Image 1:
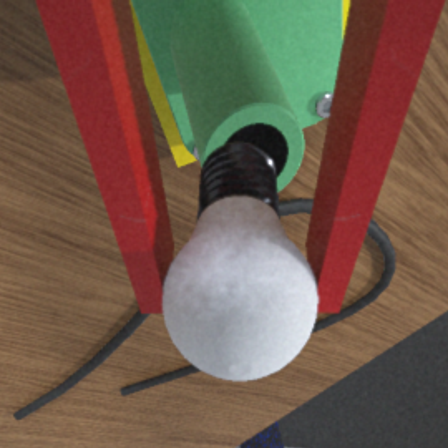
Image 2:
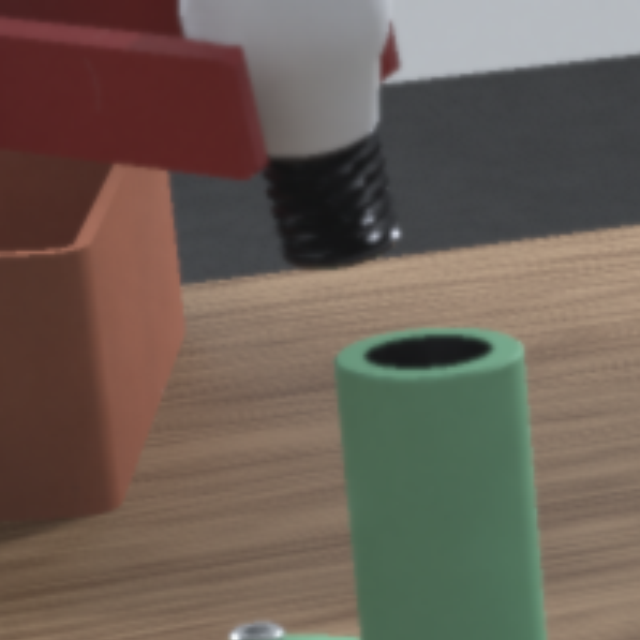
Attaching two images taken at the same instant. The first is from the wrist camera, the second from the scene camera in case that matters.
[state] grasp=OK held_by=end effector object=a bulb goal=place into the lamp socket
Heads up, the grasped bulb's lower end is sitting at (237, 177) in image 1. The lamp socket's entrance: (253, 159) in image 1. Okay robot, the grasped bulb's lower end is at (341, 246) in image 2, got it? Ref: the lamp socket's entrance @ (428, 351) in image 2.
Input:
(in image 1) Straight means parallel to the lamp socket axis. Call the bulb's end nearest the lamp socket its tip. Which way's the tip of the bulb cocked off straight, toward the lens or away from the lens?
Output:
Away

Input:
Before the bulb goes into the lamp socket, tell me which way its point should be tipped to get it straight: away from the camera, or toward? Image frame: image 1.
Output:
Toward

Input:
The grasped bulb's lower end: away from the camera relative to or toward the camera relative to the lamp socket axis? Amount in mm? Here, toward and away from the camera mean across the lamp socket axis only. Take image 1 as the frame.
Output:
toward, 7.8 mm

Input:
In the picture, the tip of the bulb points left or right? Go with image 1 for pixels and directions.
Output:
right

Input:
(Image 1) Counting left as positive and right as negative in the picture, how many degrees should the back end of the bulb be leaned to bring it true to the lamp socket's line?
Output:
-11°
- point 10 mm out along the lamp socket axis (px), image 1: (264, 191)
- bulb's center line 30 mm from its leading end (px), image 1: (239, 311)
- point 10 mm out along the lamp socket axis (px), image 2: (421, 266)
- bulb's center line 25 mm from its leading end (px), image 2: (293, 37)
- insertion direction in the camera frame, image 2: [0.03, 0.92, 0.39]
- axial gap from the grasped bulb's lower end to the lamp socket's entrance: 13.2 mm
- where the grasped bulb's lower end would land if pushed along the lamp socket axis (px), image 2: (352, 359)
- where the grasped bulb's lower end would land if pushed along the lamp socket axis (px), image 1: (223, 133)
